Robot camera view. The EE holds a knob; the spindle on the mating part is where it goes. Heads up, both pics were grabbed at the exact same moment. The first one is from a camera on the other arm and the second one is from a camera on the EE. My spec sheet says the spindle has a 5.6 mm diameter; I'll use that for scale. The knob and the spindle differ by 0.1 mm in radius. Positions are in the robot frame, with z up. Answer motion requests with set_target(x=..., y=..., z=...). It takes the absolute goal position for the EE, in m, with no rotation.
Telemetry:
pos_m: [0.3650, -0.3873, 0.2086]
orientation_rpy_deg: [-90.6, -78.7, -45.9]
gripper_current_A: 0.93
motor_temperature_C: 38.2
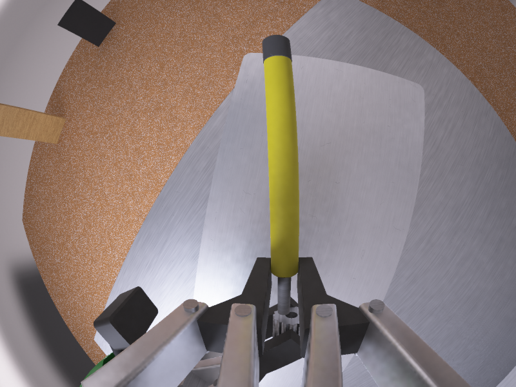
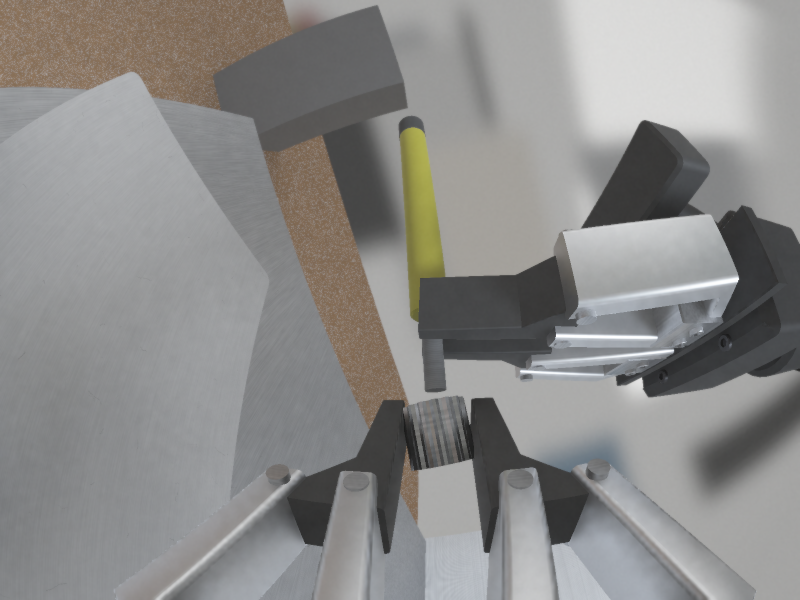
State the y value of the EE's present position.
-0.3873 m
